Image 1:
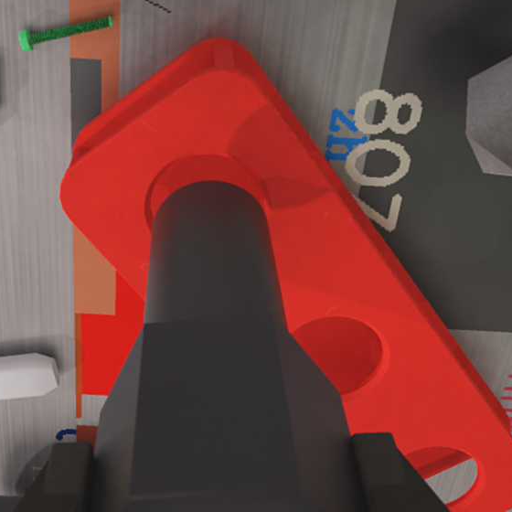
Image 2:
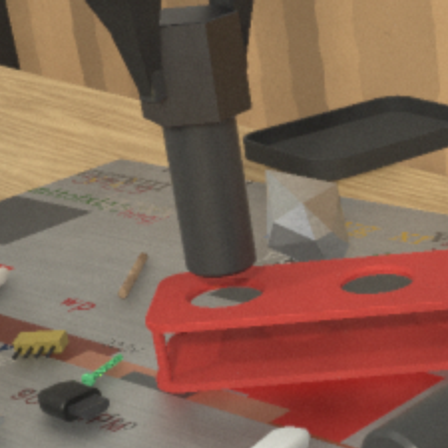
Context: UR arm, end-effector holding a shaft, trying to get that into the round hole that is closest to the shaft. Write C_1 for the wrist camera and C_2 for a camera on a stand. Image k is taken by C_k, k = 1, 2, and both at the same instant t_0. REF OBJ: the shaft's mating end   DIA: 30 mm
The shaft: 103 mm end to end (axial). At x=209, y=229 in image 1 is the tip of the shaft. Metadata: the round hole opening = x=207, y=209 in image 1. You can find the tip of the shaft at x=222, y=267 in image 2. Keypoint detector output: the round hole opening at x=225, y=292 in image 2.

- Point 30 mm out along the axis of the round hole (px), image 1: x=210, y=268
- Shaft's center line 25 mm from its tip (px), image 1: x=212, y=282
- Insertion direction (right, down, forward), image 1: [0.03, -0.50, 0.87]
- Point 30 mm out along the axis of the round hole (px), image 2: x=214, y=224
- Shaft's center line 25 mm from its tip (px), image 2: x=213, y=209
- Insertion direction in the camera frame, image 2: [0.08, 0.88, 0.48]
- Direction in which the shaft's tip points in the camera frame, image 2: [0.08, 0.88, 0.48]
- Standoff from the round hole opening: 11.2 mm
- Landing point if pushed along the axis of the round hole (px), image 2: x=226, y=291
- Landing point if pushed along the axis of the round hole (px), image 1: x=208, y=209
